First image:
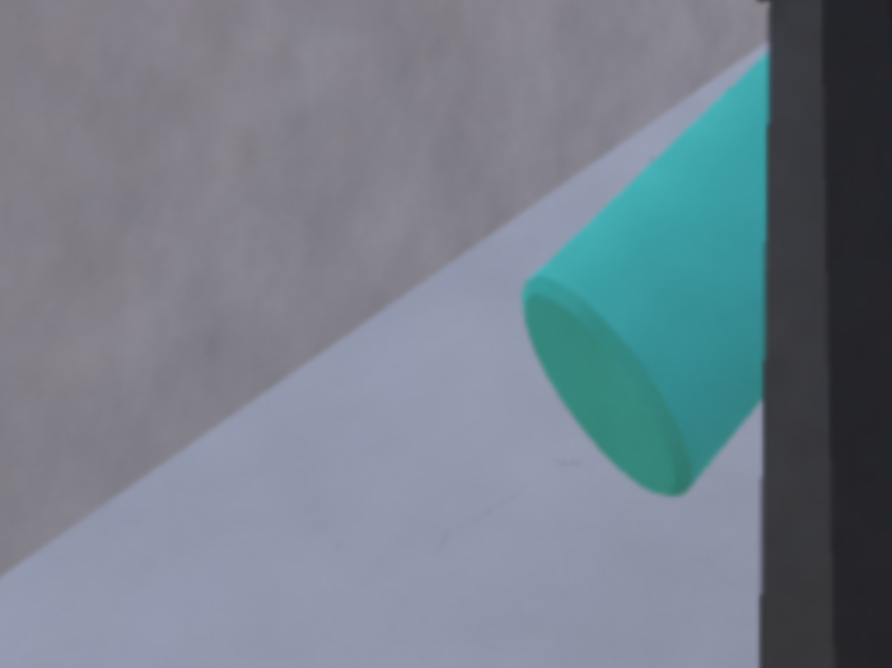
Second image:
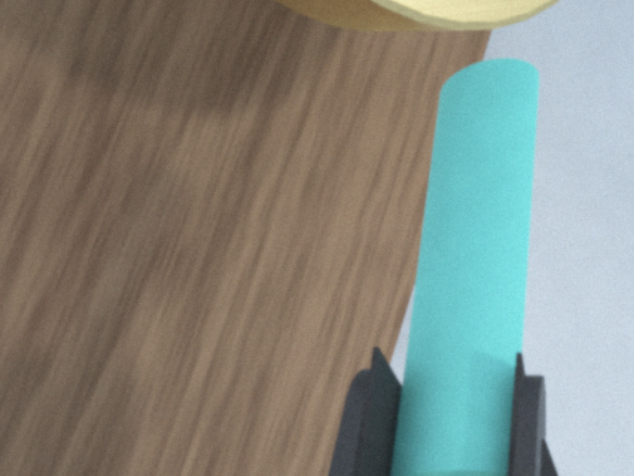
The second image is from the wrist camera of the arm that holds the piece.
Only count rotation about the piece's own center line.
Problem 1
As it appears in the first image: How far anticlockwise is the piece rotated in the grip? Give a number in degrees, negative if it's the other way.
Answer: -24
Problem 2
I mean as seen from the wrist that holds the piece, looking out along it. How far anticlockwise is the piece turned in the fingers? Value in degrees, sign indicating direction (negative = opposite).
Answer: +24
